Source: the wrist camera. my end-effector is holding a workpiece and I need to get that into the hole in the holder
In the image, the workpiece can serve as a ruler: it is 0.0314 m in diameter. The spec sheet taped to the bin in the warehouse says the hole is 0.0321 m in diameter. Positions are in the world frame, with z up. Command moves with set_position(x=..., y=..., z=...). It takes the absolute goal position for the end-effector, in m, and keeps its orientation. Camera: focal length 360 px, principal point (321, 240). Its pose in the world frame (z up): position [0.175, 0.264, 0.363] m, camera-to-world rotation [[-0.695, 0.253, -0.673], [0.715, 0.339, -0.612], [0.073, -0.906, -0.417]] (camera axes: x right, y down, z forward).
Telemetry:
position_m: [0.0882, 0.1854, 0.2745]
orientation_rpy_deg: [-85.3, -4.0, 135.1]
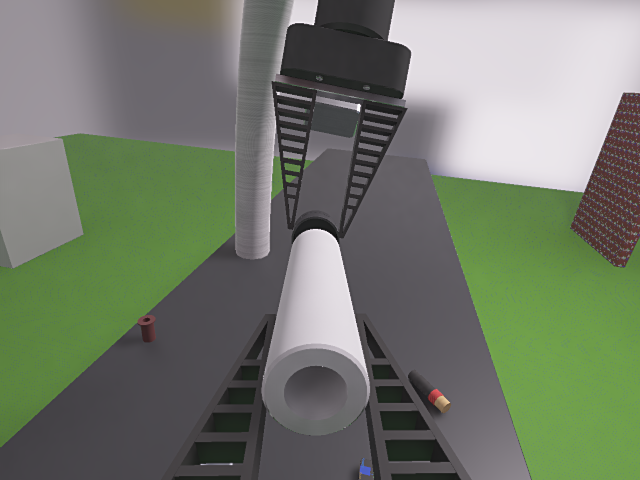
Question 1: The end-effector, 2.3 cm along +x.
set_position(x=0.1112, y=0.1854, z=0.2745)
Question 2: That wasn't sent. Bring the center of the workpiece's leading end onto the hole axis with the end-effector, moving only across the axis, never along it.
set_position(x=0.0882, y=0.1854, z=0.2745)
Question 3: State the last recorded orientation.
[-85.3, -4.0, 135.1]
